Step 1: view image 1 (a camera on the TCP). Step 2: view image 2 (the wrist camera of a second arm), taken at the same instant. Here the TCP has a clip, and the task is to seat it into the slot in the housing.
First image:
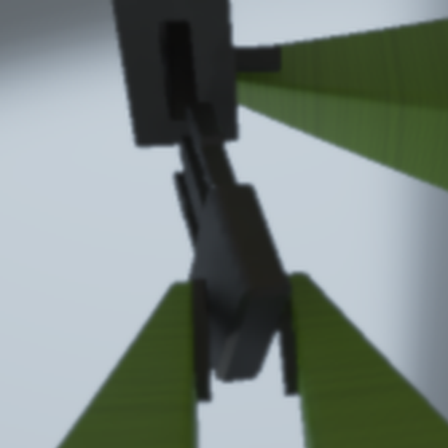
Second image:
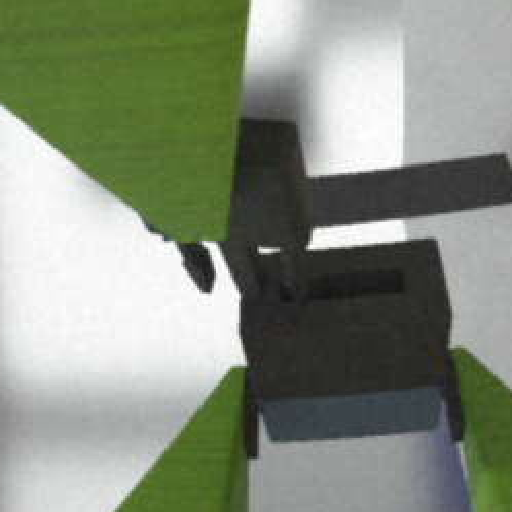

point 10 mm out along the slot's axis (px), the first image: (179, 113)
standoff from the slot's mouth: 2 mm
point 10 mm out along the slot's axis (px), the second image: (339, 247)

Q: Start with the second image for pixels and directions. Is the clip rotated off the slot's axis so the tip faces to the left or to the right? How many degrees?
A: right, 3°

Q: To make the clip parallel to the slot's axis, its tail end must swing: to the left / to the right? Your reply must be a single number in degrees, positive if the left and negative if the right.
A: -3
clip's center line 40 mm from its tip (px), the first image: (250, 333)
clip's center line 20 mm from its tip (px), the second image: (230, 226)
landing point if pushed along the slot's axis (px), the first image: (190, 134)
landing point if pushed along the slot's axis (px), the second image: (257, 295)
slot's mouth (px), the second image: (342, 285)
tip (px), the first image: (191, 141)
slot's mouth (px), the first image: (178, 72)
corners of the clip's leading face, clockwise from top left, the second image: (206, 271), (312, 284), (308, 307), (199, 293)

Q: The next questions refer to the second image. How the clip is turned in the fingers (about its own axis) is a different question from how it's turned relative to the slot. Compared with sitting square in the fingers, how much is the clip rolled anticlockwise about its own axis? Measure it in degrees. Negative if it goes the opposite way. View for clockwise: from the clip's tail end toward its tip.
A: -13

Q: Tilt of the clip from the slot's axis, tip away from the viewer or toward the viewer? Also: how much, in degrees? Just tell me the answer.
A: away, 10°

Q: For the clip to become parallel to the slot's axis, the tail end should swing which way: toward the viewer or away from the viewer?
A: away

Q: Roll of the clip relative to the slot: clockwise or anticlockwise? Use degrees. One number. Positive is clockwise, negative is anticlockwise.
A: 13

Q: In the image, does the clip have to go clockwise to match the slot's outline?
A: No.
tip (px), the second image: (255, 289)

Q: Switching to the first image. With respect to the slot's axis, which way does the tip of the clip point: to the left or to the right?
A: left

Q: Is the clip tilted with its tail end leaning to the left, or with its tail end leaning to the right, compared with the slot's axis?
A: right

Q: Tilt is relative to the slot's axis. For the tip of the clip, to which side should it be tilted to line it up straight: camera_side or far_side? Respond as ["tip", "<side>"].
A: ["tip", "far_side"]

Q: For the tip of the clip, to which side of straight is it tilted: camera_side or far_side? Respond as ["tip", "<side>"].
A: ["tip", "camera_side"]
